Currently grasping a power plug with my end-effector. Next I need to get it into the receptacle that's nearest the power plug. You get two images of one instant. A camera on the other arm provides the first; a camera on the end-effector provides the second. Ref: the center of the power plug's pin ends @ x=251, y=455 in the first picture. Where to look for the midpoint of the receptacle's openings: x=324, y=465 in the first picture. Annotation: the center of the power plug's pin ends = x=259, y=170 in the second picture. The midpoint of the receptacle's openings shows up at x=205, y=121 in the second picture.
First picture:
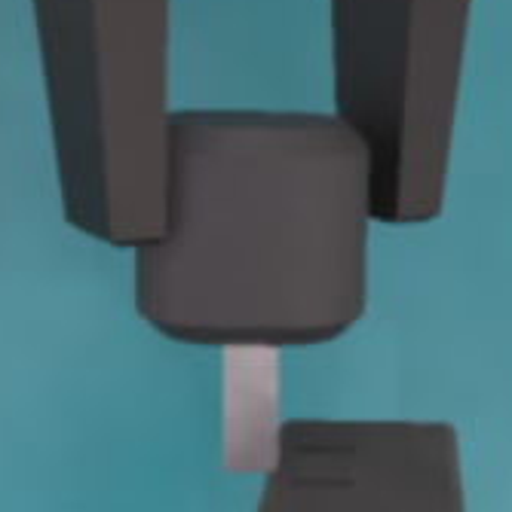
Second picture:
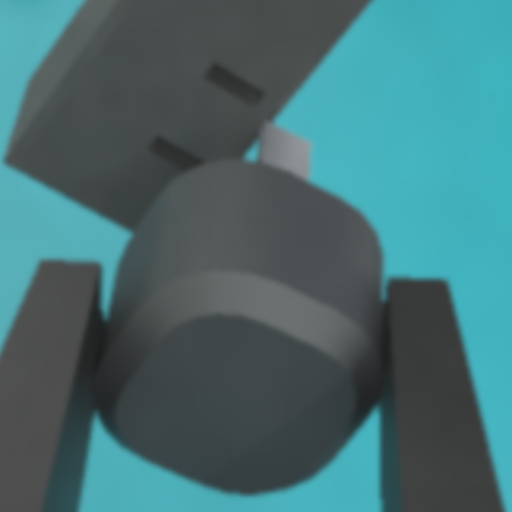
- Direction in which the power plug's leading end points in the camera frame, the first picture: [-0.03, 0.96, 0.27]

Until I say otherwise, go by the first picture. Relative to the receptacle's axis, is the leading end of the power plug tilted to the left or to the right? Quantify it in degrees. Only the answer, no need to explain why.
1° left
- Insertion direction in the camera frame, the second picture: [0.02, -0.54, 0.84]
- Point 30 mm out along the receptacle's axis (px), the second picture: x=185, y=276

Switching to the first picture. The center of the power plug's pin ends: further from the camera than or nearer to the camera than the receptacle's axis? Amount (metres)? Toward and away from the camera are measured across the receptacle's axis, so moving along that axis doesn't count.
0.0026 m further

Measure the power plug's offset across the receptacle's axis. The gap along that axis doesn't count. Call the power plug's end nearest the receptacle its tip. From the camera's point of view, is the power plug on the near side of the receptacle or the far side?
The far side.

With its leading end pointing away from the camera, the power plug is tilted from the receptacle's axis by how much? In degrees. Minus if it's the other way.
-1

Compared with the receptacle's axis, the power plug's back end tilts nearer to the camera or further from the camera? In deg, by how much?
1° further
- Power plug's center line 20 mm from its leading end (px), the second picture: x=249, y=272

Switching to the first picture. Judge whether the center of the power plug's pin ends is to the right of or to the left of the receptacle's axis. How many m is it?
0.0090 m left

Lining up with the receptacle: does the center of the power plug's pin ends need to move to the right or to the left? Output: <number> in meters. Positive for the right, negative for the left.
0.0090
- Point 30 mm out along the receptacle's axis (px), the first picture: x=325, y=227
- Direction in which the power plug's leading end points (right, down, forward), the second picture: [0.04, -0.55, 0.84]

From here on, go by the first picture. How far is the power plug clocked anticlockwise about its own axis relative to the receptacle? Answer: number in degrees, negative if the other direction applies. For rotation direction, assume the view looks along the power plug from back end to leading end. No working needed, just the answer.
4

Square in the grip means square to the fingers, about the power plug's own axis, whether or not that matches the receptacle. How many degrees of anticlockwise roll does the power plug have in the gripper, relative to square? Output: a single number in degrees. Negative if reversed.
-28
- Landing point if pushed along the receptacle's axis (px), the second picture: x=259, y=168
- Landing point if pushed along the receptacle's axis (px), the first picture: x=251, y=459
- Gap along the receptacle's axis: 0.0005 m
